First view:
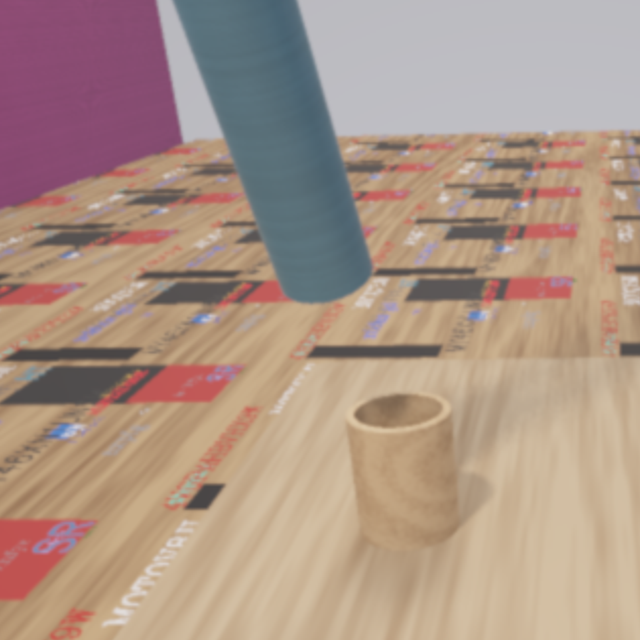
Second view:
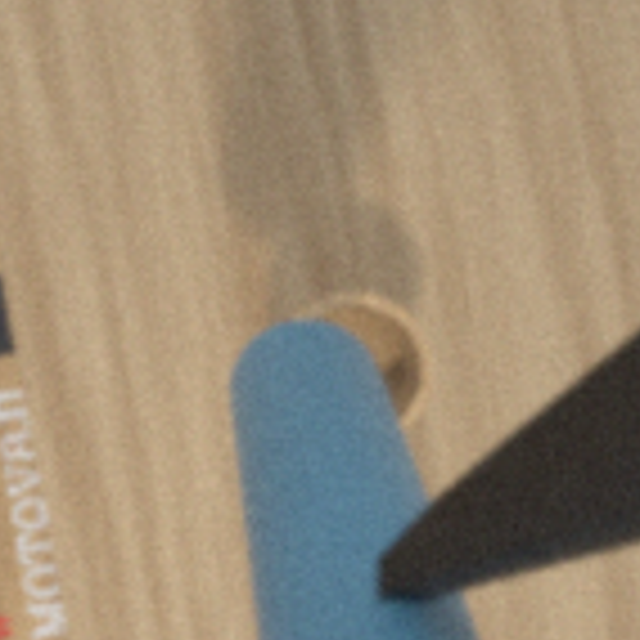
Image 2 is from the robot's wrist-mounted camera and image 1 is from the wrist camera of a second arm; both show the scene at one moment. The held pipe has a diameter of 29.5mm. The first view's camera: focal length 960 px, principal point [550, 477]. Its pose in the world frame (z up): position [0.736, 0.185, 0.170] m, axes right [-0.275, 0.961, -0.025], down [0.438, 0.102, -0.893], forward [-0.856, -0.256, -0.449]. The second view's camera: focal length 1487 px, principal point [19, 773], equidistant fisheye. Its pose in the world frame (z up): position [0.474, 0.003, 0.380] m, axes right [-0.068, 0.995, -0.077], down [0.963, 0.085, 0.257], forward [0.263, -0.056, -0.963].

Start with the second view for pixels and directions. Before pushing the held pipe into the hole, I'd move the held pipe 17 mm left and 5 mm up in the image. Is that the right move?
No. That move goes the wrong way. Tilt the held pipe's tail end 20.6° up in the image, pivoting on its tip. Shift the held pipe 17 mm right and 5 mm up in the image. Then slide it straight in.
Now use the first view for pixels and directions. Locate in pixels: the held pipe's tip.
[326, 275]
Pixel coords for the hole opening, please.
[398, 410]
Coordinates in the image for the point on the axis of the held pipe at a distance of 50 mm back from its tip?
[276, 123]
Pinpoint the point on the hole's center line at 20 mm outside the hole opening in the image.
[392, 353]
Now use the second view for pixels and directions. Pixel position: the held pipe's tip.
[305, 391]
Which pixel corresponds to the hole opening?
[356, 369]
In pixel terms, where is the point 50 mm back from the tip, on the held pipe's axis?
[332, 500]
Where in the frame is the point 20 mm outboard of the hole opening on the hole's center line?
[370, 368]
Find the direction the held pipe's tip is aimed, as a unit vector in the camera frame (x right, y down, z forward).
[0.08, -0.58, 0.81]
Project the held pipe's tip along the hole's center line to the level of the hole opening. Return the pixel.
[281, 390]
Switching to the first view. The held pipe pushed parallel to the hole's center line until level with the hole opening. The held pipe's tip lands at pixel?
[345, 413]
